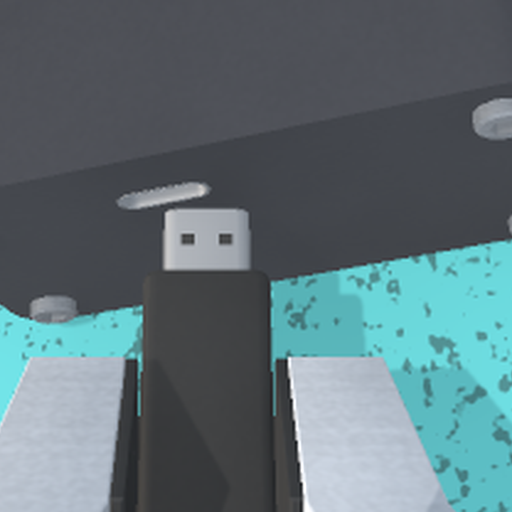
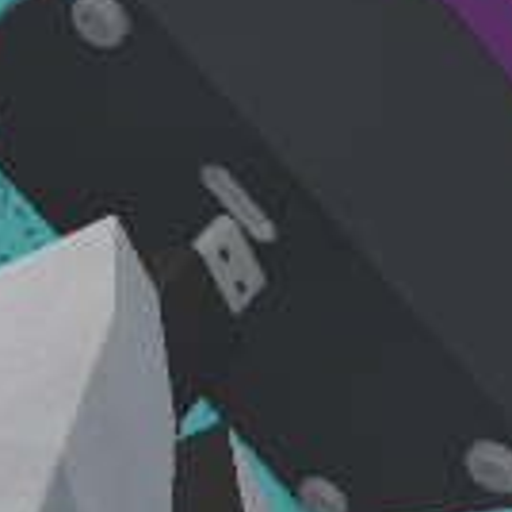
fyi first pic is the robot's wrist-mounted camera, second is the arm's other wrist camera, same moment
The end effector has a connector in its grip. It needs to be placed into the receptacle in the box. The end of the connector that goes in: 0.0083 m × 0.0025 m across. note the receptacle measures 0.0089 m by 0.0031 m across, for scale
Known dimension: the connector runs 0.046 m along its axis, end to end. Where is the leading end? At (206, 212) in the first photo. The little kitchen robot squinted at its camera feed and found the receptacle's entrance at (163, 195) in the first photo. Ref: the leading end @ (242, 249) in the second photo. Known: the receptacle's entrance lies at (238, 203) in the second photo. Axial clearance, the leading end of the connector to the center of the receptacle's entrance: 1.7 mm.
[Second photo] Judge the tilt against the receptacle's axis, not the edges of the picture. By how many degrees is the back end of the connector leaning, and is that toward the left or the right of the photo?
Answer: 3°, toward the left.
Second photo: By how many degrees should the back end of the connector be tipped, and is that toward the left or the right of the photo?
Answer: 3°, toward the right.
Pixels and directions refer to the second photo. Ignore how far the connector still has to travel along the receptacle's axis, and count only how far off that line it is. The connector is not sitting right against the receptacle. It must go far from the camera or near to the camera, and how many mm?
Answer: Near to the camera, by 3 mm.
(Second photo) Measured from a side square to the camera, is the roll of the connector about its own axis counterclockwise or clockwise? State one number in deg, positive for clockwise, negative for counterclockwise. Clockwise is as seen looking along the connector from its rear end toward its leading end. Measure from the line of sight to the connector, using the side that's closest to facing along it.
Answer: 32
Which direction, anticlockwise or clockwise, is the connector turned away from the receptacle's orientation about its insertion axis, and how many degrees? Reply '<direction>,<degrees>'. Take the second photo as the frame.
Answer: clockwise,18
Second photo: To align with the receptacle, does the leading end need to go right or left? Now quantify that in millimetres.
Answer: Left, 3 mm
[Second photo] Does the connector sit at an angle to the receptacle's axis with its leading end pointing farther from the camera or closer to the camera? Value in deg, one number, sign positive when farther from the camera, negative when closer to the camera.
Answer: 3
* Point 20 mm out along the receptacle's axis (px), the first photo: (175, 401)
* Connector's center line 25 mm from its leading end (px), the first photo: (206, 478)
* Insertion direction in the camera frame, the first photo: [-0.07, -0.83, 0.55]
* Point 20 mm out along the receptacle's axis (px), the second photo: (117, 349)
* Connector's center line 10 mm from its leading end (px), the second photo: (181, 315)
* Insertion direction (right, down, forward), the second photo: [0.59, -0.60, 0.54]
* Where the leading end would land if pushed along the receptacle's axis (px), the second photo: (251, 238)
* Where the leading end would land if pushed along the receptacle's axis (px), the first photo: (205, 196)
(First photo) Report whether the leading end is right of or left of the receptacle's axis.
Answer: Right
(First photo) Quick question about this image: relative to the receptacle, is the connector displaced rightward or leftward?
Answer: It's displaced rightward.
